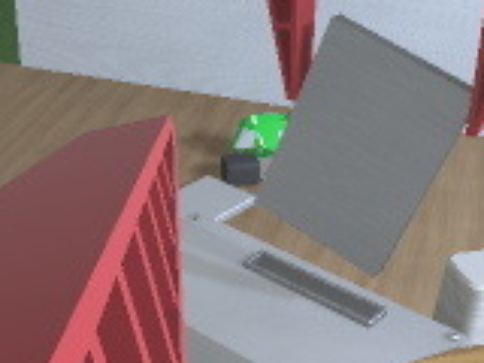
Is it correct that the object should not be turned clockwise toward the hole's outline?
No
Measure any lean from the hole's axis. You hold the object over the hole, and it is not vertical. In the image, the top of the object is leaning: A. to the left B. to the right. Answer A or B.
B
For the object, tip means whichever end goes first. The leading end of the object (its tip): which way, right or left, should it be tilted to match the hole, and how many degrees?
Right, 16°
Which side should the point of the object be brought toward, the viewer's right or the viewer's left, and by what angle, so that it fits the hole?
The viewer's right, 16°
